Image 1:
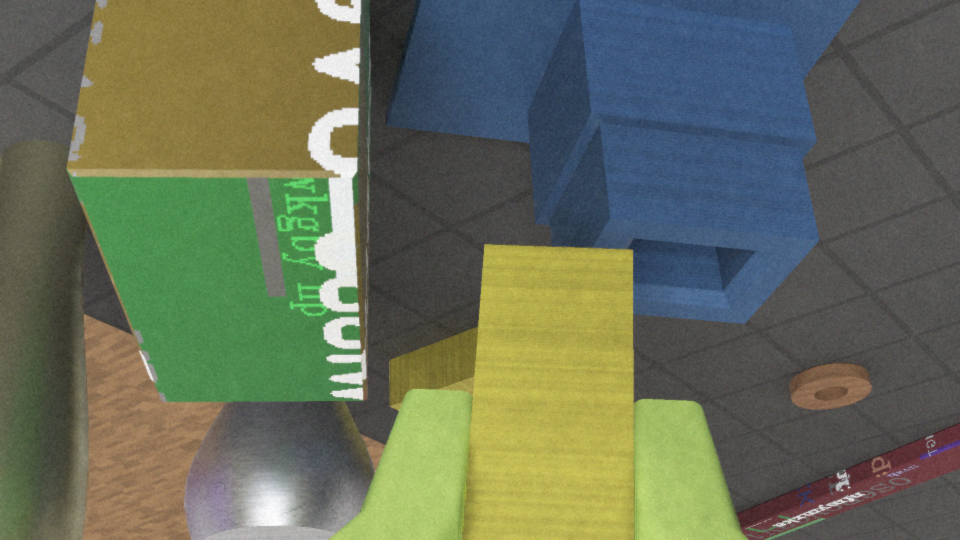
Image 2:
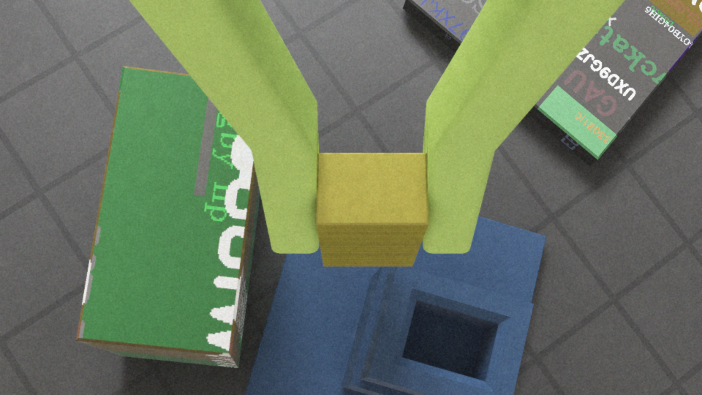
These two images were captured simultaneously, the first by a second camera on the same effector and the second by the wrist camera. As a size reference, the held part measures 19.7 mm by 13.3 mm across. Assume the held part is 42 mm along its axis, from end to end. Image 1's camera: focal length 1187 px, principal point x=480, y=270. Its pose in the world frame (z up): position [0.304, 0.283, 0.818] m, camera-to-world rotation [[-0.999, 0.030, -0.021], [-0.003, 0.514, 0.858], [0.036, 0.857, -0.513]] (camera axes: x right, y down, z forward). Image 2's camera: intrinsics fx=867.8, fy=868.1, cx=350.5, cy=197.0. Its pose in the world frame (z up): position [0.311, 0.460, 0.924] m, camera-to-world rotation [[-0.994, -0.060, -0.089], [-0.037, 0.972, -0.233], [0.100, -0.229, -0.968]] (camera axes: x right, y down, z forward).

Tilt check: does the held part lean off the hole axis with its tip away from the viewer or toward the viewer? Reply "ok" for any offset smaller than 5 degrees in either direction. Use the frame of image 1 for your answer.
ok
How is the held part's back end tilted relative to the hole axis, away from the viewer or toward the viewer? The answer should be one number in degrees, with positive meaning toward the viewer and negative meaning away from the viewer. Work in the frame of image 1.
+2.2
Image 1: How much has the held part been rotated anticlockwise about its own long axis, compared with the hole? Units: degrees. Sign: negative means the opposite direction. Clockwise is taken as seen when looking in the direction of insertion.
+15.5
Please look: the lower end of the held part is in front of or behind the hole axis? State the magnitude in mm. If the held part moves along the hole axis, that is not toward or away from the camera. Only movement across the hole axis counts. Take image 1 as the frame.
24.2 mm in front
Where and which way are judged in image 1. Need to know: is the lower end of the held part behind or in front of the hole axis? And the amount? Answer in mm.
24.2 mm in front
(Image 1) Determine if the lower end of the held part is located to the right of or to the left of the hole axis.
Left
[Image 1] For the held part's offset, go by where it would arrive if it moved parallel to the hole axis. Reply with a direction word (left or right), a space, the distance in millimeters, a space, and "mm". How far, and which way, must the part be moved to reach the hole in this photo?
right 18.2 mm
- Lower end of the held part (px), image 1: x=557, y=271
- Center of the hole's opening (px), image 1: x=682, y=275
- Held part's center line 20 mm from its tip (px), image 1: x=552, y=403
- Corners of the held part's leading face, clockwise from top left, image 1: x=484, y=242, x=632, y=247, x=625, y=299, x=487, y=293
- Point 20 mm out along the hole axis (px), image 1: x=699, y=390
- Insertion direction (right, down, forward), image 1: [-0.04, -0.86, 0.51]
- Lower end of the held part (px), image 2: x=367, y=237
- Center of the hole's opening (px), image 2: x=452, y=339
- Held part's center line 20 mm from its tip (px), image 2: x=369, y=216
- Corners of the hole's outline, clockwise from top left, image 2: x=418, y=298, x=500, y=323, x=487, y=381, x=403, y=356
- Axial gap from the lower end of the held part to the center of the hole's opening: 11.1 mm
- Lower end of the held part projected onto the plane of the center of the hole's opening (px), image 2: x=362, y=246
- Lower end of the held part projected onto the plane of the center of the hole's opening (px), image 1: x=551, y=204
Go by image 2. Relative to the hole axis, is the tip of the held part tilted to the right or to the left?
Right
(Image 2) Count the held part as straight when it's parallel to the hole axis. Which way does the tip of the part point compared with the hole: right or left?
Right
